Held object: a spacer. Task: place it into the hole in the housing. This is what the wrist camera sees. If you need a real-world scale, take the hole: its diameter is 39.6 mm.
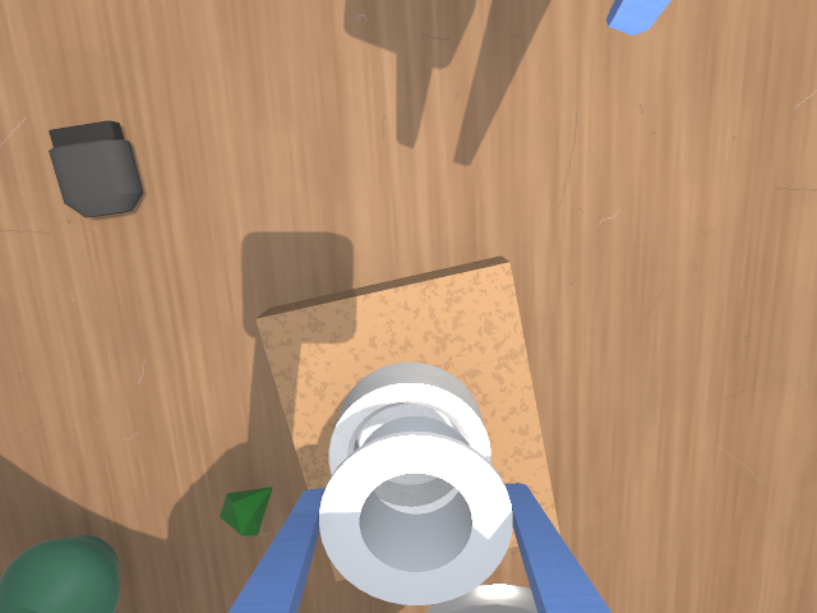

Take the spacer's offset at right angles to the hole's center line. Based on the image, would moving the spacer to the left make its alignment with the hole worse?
No

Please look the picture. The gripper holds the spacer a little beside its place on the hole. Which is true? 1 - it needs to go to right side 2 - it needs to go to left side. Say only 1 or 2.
2

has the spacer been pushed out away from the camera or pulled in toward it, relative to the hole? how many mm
pulled in toward the camera, 4.4 mm

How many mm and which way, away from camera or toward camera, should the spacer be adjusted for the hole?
4.4 mm away from the camera.

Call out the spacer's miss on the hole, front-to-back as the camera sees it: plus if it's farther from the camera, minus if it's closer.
-4.4 mm
